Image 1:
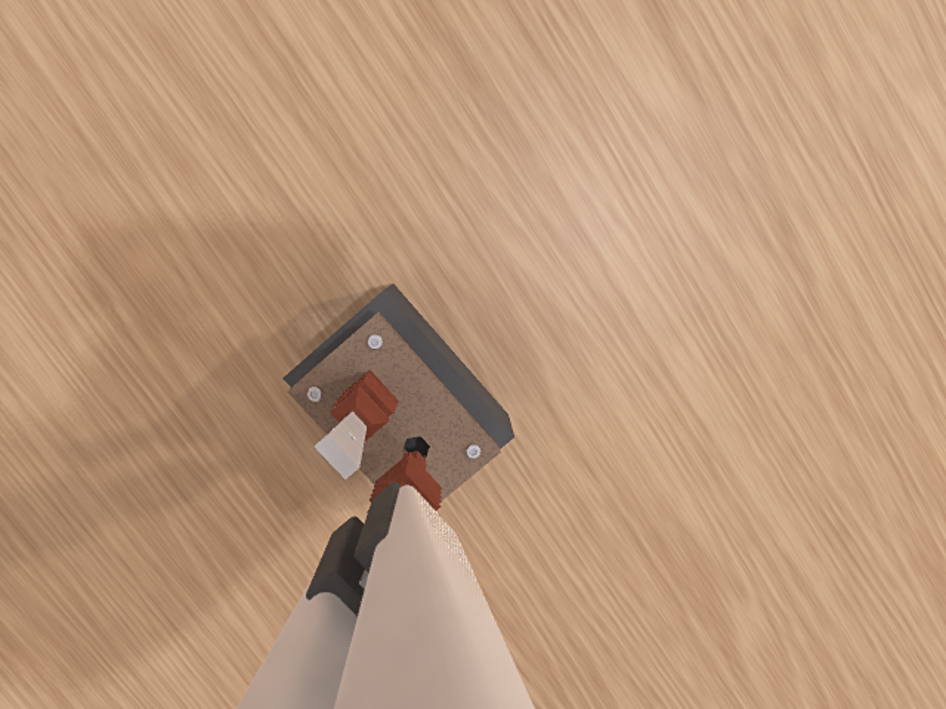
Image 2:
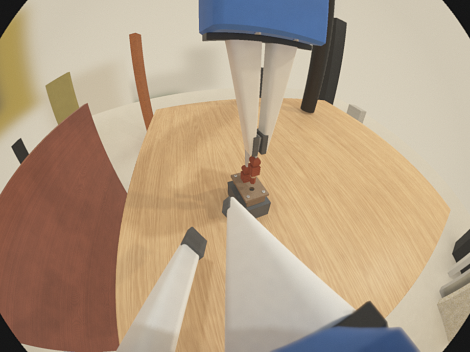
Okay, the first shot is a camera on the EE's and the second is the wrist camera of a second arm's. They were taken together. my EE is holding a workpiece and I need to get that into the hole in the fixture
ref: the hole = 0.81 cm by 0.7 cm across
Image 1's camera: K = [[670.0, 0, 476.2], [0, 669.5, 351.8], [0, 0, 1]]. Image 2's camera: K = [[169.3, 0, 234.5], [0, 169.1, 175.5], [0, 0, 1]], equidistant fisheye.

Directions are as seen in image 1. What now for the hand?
It's lined up and straight, so push it straight in.
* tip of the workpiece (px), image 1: (413, 463)
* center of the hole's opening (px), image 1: (416, 449)
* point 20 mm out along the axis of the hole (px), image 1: (411, 473)
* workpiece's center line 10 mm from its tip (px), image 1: (410, 476)
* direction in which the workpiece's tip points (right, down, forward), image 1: [-0.03, -0.17, 0.99]
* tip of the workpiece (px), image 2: (252, 182)
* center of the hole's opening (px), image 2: (251, 188)
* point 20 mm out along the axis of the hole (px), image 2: (253, 177)
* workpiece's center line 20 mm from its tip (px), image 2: (253, 170)
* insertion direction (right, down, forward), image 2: [-0.01, 0.74, 0.67]
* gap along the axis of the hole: 11.8 mm
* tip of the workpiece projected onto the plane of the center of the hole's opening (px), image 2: (251, 188)
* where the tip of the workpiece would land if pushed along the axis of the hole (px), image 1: (416, 449)

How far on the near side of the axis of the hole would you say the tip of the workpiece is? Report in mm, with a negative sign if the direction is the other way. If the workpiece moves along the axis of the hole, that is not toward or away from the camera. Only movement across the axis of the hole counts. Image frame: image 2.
0.0
